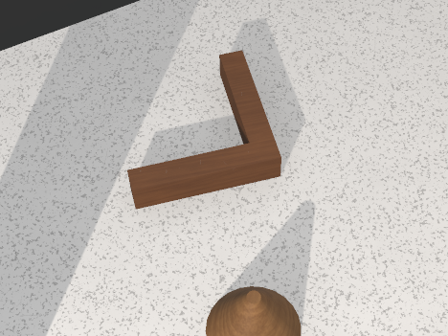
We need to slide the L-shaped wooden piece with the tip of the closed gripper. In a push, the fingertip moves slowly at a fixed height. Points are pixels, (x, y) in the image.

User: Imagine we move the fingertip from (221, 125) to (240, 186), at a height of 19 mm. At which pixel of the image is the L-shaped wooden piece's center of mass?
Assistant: (224, 141)

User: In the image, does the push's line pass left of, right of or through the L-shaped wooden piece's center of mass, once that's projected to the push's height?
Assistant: Through it

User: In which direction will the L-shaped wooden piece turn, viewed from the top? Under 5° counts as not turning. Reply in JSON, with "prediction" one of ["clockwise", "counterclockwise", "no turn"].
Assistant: {"prediction": "no turn"}
